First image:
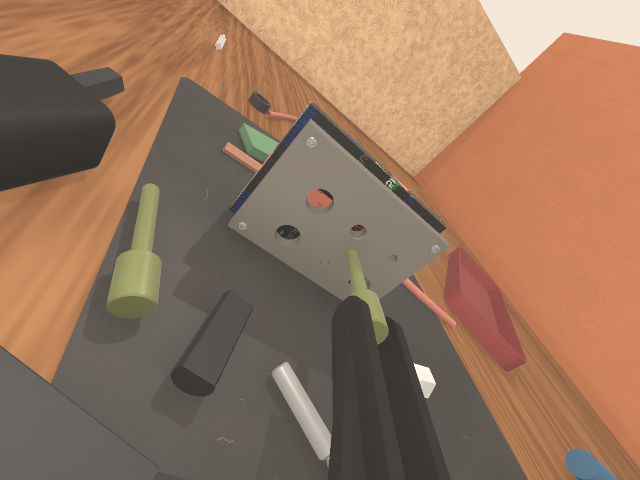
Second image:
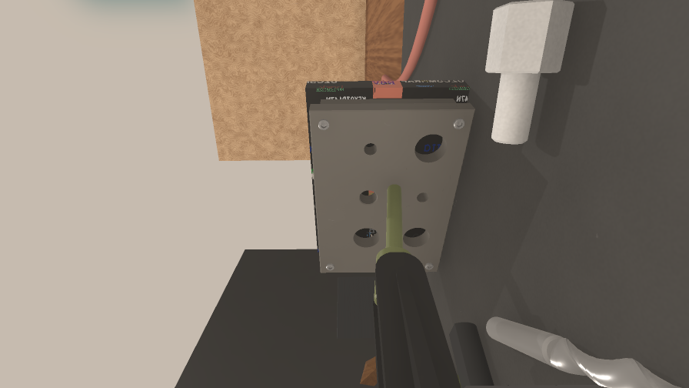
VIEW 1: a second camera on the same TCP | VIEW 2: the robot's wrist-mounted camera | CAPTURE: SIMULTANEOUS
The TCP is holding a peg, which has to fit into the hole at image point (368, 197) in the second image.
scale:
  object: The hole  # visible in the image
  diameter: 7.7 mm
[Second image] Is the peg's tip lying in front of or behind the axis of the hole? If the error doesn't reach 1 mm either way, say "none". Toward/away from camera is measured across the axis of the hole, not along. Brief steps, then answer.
The second image: tip at [394, 189], hole at [368, 197]
The first image: tip at [351, 254], hole at [358, 232]
Let g be the gap along the axis, d the offset away from the second image's camera, and s the offset to the right in the second image
s ≈ 12.1 mm
In the second image it looks -2.3 mm out along the axis: 0.6 g + 0.8 d - 0.05 s = -2.3
In the first image it looks 10.7 mm out along the axis: 0.53 g - 0.57 d + 0.63 s = 10.7
Solving: g = 2.0 mm, d = -3.6 mm
So: in front
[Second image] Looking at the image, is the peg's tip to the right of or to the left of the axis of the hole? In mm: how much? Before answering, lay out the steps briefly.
Tip at [394, 189], hole at [368, 197]
Gap along the axis ≈ 2.0 mm
Pushed straight in, it lands at [393, 187]
Its miss has a component of 26.9 px to the right
Scale that way ≈ 2.23 px/mm
Offset = 26.9 / 2.23 = 12.1 mm
So: 12.1 mm right
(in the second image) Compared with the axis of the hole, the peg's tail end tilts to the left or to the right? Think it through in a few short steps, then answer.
Tip at [394, 189]
30 mm back along its center line: [394, 239]
If it were straight, that would be at [404, 236]
The difference has a component of 10.7 px to the left
At about 2.73 px/mm, that's 10.7 / 2.73 = 3.9 mm
Its tail end leans asin(3.9 / 30) = 7° that way, so its tip points to the right
So: left
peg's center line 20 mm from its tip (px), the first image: [356, 275]
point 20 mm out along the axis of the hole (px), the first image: [362, 256]
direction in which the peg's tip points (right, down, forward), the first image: [-0.02, -0.43, 0.90]
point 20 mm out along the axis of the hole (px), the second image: [371, 226]
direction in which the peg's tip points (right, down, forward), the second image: [0.12, -0.62, 0.77]
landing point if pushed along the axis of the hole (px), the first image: [350, 252]
